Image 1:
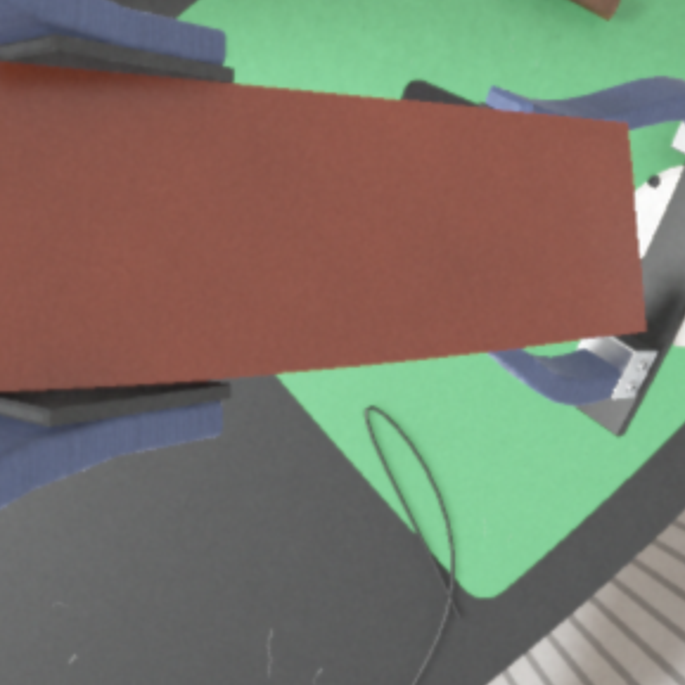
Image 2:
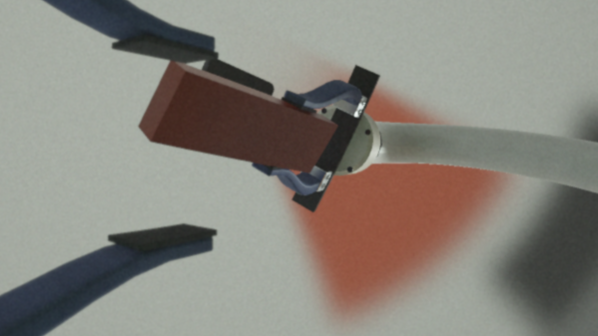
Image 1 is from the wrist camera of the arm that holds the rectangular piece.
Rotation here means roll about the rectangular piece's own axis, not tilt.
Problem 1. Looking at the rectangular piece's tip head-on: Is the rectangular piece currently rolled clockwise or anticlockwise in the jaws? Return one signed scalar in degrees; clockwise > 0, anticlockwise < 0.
+6
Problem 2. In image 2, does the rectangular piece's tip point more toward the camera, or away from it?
toward
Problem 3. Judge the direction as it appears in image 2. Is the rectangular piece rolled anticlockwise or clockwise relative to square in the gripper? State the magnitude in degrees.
clockwise, 6 deg
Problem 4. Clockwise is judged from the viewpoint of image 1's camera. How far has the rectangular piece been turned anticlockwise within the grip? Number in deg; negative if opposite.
+6
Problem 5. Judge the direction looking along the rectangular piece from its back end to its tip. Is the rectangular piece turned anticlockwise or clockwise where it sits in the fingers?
anticlockwise
